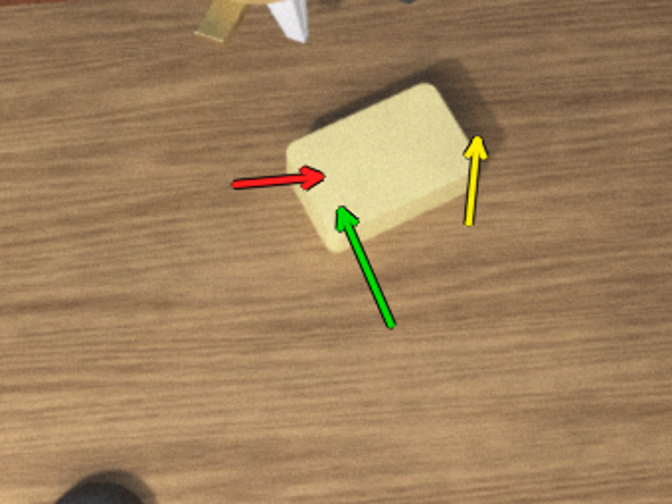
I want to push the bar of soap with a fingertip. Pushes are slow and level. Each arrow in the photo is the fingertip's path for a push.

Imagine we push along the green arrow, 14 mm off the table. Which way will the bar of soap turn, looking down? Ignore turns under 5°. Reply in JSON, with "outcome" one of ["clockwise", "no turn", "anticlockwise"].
{"outcome": "clockwise"}
